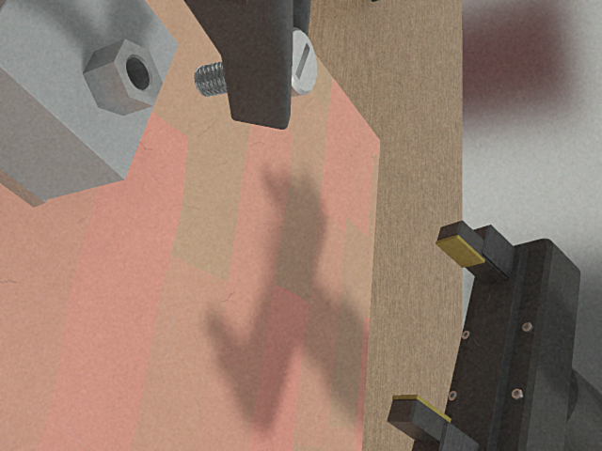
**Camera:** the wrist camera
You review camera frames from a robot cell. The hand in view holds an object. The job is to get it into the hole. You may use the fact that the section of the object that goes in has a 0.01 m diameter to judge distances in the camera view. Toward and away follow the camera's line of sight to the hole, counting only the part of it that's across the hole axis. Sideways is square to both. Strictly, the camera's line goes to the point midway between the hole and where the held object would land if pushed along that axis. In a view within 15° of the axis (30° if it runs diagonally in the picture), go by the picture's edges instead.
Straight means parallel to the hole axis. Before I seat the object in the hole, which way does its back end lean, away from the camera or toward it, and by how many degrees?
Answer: Toward the camera, by 6 degrees.
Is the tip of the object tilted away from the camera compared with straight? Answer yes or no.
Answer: yes
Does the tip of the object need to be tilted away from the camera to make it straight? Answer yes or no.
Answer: no
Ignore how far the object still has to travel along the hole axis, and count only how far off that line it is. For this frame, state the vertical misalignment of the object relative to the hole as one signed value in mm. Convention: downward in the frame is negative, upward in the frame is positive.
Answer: -8.8 mm
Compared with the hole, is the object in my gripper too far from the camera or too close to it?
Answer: It's too far from the camera.
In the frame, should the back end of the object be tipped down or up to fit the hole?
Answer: up
